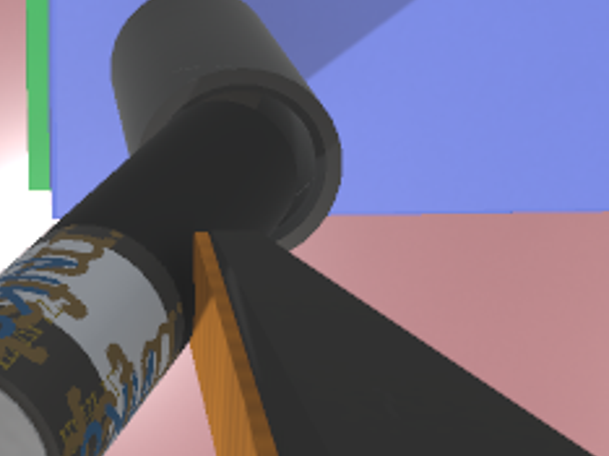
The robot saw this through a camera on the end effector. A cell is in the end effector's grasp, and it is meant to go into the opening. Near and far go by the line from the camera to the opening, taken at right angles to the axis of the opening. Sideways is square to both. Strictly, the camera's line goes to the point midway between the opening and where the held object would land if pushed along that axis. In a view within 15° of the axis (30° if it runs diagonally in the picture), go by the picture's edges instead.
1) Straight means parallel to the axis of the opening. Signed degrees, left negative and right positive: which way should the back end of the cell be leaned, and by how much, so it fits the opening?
+23°
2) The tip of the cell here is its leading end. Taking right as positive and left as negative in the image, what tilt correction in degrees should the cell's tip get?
-23°
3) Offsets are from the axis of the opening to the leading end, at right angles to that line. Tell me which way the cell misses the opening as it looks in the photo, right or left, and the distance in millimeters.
Left, 0.8 millimeters
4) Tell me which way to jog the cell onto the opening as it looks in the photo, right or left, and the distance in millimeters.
Right, 0.8 millimeters
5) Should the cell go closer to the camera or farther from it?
Farther
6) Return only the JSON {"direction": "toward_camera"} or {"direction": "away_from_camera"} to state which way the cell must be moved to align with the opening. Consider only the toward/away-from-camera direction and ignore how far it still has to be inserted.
{"direction": "away_from_camera"}
